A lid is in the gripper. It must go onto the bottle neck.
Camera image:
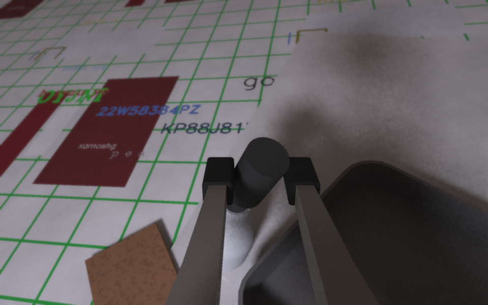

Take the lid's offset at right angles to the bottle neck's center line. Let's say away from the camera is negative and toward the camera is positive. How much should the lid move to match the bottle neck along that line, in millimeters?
+1.9 mm
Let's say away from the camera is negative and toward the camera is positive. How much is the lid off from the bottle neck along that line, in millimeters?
-1.9 mm
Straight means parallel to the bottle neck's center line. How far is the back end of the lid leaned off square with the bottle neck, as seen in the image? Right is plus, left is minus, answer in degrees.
9.3°
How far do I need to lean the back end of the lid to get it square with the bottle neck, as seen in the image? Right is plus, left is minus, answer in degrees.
-9.3°
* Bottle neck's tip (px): (236, 201)
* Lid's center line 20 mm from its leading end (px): (259, 169)
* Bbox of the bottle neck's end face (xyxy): [221, 187, 251, 215]
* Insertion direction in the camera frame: [-0.15, 0.55, 0.82]
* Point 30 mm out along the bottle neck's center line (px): (245, 169)
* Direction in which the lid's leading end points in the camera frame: [-0.31, 0.52, 0.80]
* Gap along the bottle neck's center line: 9.4 mm
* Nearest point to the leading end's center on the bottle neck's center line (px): (239, 192)
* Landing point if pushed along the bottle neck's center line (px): (241, 198)
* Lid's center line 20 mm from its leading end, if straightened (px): (251, 167)
